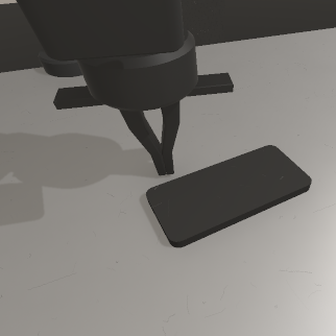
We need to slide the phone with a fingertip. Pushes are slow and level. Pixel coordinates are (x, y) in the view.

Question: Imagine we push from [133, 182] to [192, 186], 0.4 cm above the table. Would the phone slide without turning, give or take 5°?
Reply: No.
